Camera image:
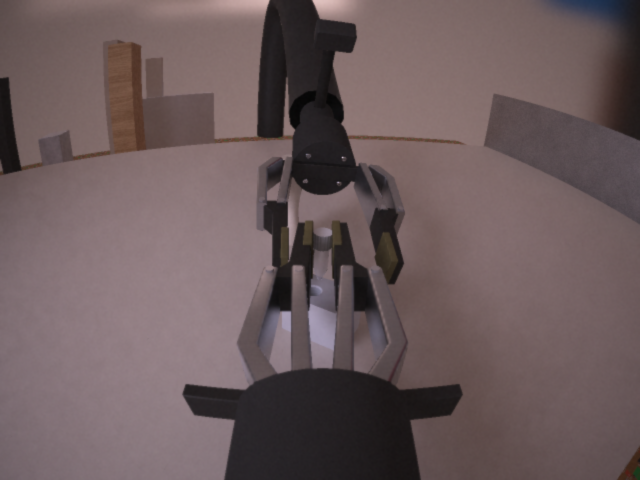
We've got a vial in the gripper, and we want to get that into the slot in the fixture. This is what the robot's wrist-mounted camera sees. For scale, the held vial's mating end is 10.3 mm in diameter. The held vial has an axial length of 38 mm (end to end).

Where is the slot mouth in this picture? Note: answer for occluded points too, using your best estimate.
(313, 290)

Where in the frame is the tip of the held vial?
(319, 278)

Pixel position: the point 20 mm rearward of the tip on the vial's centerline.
(321, 255)

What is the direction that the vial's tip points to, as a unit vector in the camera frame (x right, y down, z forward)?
[-0.07, 0.87, 0.49]

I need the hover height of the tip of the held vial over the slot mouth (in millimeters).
9.2

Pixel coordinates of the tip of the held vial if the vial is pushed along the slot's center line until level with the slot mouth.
(318, 288)

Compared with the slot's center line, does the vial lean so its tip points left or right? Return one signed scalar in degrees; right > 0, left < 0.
+0.3

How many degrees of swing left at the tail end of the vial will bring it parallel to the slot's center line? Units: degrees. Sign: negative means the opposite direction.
-0.3

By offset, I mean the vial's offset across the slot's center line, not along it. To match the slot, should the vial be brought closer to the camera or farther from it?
Closer

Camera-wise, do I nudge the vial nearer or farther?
nearer

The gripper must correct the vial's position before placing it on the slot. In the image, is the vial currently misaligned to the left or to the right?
To the right
